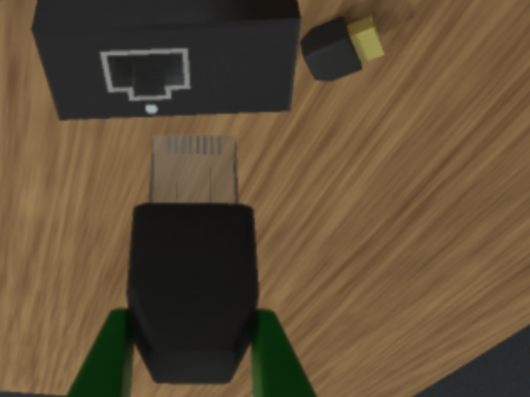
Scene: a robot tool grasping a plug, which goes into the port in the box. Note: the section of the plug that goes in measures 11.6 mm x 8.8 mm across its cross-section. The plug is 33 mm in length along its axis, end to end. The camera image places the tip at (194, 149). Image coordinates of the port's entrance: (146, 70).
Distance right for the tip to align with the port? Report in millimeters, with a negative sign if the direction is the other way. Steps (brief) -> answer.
Tip at (194, 149), port at (146, 70)
Gap along the axis ≈ 18.1 mm
Pushed straight in, it lands at (192, 64)
Its miss has a component of 45.6 px right
Scale that way ≈ 6.2 px/mm
Offset = 45.6 / 6.2 = 7.4 mm
Final answer: -7.4
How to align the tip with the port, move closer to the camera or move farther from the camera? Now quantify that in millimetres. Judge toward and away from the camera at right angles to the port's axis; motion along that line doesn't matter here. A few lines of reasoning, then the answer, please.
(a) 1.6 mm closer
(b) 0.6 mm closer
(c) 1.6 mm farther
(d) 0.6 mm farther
Tip at (194, 149), port at (146, 70)
Gap along the axis ≈ 18.1 mm
Pushed straight in, it lands at (192, 64)
Its miss has a component of 7.5 px closer to the camera
Scale that way ≈ 4.66 px/mm
Offset = 7.5 / 4.66 = 1.6 mm
Final answer: c
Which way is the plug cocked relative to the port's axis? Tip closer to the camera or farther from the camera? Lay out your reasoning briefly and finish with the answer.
If it were straight, the plug would be seen about 50° from end-on
It's seen about 47° from end-on
Its back end leans 50 - 47 = 3° closer to the camera, so its tip points farther from the camera
Final answer: Farther
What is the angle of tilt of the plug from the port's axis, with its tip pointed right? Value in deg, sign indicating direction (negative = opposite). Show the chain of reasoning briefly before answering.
Tip at (194, 149)
30 mm back along its center line: (192, 342)
If it were straight, that would be at (198, 346)
The difference has a component of 6.5 px left
At about 8.68 px/mm, that's 6.5 / 8.68 = 0.7 mm
Its back end leans asin(0.7 / 30) = 1° that way, so its tip points right
Final answer: 1
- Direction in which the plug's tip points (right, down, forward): [0.00, -0.78, 0.63]
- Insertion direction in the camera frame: [-0.02, -0.80, 0.60]
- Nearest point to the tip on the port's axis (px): (143, 156)
